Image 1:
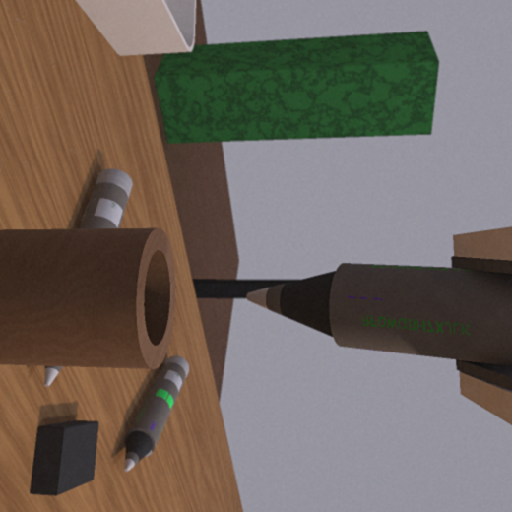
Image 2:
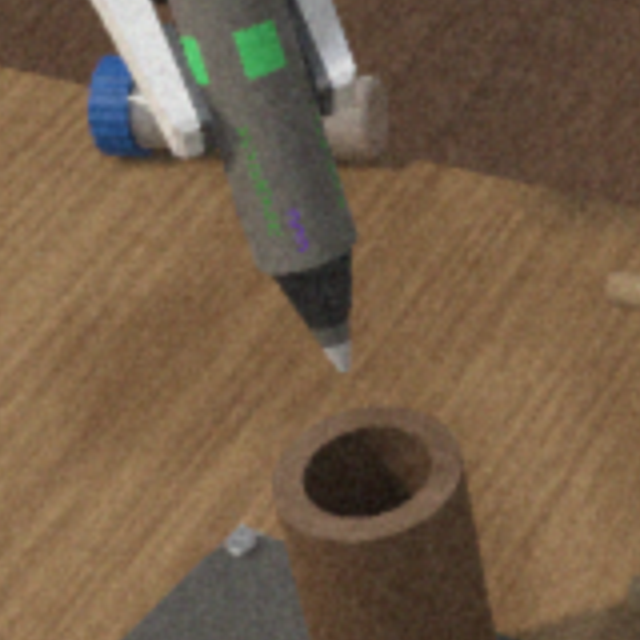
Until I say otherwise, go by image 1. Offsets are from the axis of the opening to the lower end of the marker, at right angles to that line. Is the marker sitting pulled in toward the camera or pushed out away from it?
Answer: Pulled in toward the camera, 2.6 mm.
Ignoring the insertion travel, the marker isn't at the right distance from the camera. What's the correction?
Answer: Move it farther from the camera.
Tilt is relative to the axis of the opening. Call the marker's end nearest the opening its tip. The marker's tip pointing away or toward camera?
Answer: away
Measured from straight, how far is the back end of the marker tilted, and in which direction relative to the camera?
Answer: 20°, toward the camera
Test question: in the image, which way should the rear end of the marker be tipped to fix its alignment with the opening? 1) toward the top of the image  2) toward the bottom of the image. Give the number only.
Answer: 1
